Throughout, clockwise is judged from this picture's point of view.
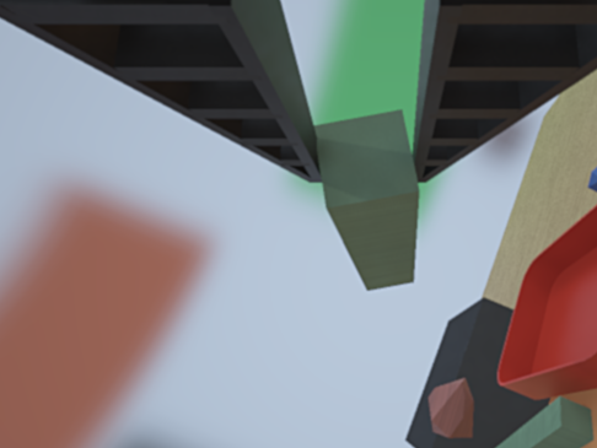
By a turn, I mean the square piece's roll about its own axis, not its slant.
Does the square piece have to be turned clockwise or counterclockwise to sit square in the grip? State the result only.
Clockwise

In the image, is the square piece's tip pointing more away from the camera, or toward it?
Away
